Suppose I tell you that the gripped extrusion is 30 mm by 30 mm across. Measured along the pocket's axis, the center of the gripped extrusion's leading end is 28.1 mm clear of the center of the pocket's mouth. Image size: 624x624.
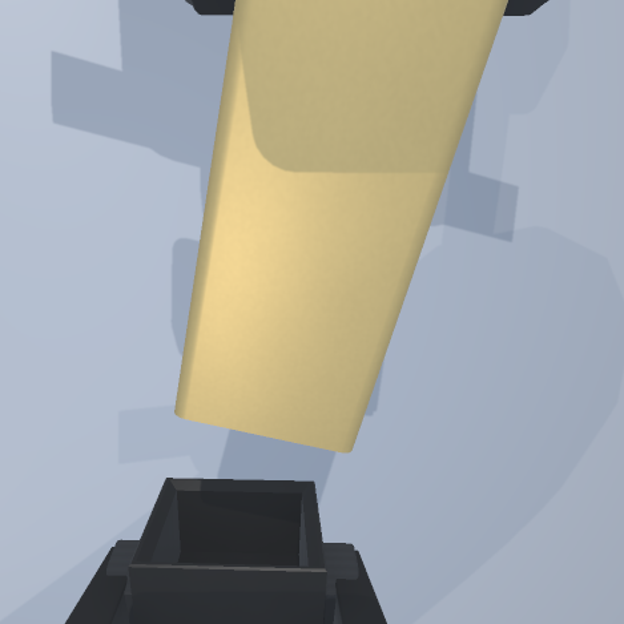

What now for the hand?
Swing the gripped extrusion's rear end 12° to the left and 5° further from the camera, pivoting on its tip. Move the gripped extrusion 6 mm to the left and 5 mm further from the camera. Then guide it straight in.
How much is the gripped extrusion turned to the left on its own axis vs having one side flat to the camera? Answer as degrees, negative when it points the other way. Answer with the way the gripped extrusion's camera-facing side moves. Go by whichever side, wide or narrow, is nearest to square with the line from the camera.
-4
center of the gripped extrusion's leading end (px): (266, 400)
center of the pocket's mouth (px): (234, 516)
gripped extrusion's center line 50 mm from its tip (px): (345, 72)
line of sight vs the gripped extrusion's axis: 68°
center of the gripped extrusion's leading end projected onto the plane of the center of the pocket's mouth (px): (264, 530)
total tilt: 13°
